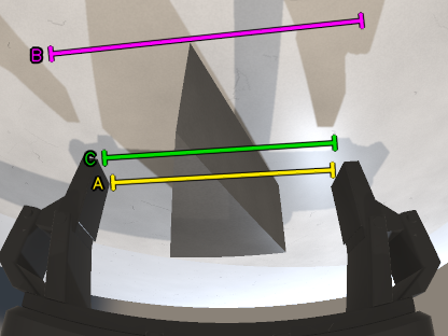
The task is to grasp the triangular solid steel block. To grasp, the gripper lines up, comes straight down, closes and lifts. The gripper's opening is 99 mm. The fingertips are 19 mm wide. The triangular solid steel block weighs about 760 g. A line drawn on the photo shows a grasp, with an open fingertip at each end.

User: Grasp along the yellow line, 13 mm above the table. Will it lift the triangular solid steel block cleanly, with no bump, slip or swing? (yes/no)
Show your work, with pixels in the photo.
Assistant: Open fingertips: [113, 182] and [332, 170]
Way in: clear.
The fingers overlap it by 25 mm from their tips.
Width at the pads: 42 mm
Once gripped, the pads press on it about 15° from head-on.
Weight: about 760 g
Center of mass: [217, 192], 0 mm horizontally from the middle of where it's gripped
The pads can hold that.
Answer: yes
